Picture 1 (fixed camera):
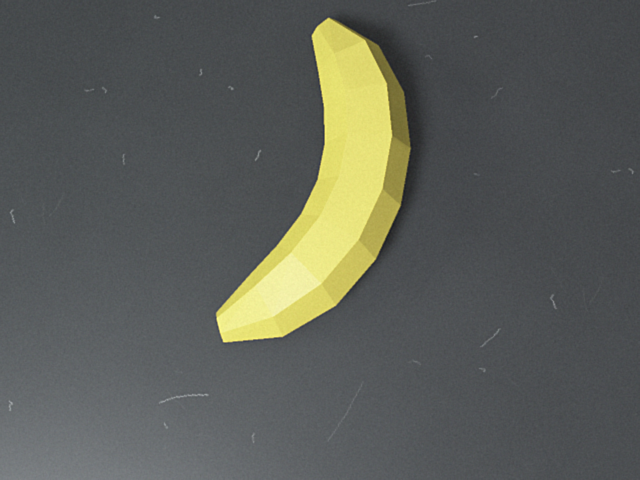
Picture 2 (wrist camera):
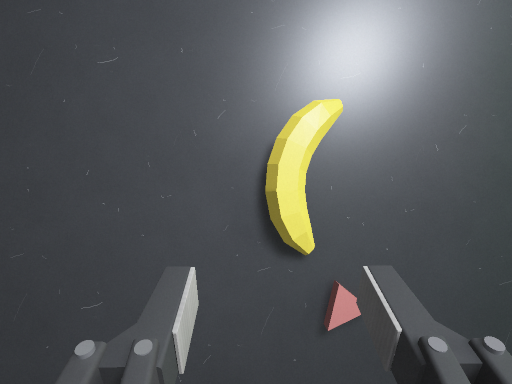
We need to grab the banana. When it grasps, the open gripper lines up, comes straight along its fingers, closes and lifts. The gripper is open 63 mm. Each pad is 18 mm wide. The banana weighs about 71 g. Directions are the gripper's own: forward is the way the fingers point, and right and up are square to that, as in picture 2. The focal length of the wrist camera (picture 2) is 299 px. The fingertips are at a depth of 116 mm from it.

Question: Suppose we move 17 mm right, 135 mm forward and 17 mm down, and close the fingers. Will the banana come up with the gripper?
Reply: Yes.

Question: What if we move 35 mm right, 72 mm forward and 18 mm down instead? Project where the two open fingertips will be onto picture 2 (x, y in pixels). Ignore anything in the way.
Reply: (273, 228) and (372, 228)

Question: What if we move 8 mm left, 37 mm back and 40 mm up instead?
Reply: (115, 259) and (402, 258)

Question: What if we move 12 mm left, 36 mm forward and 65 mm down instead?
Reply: (195, 330) and (302, 329)

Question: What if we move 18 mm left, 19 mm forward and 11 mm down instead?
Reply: (167, 276) and (303, 275)

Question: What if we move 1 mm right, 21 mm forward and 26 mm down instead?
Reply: (209, 296) and (338, 295)

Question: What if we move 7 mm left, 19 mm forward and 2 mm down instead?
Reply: (188, 259) and (328, 258)
